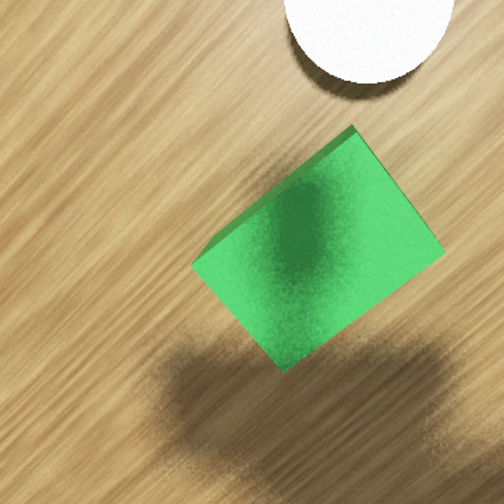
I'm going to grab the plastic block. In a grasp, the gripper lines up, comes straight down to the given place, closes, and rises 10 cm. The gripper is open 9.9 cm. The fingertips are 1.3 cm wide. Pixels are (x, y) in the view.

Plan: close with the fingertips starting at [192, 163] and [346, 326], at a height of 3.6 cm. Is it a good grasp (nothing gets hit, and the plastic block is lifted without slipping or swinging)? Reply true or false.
true
